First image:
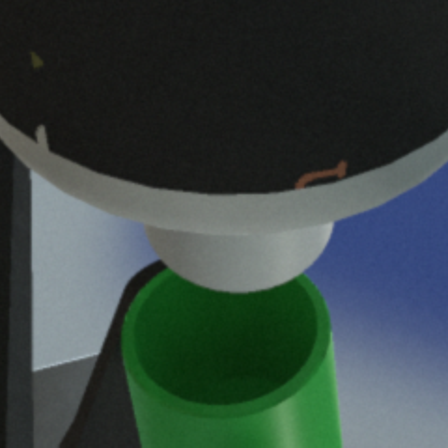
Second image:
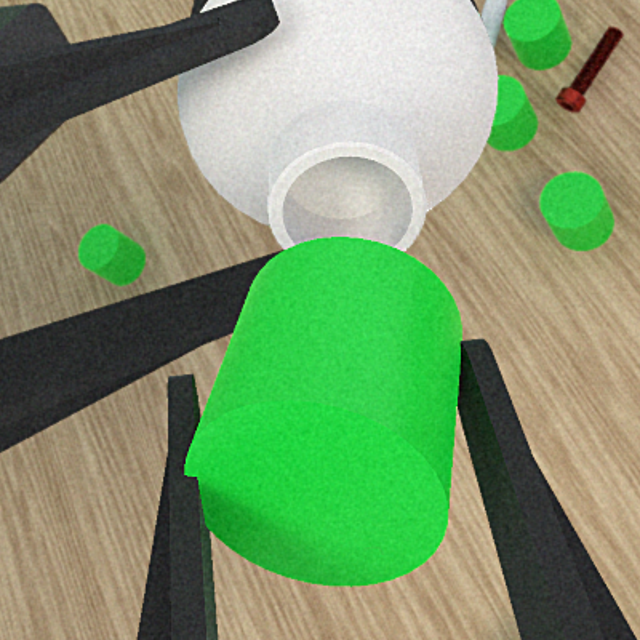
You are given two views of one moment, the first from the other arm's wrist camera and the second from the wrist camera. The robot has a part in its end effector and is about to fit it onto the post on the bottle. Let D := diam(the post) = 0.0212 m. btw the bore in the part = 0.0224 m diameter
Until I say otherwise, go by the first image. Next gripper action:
Swing the part's tail end 4.7 deg left and 10.4 deg to the far side, pivoting on its leading end. Move the part 1.9 mm right and 1.4 mm to the far side. Then push it straight on.

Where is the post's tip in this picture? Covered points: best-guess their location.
[237, 209]

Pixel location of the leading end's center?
[224, 325]

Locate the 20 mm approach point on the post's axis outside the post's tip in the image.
[240, 312]

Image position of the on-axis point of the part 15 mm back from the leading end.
[237, 410]

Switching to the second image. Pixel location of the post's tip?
[347, 212]

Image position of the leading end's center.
[352, 325]

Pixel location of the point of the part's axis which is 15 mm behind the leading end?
[331, 415]

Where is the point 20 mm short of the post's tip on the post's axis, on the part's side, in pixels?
[356, 306]

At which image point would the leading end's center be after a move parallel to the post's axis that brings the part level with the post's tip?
[343, 227]

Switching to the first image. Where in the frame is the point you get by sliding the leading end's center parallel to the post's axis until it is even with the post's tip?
[220, 220]
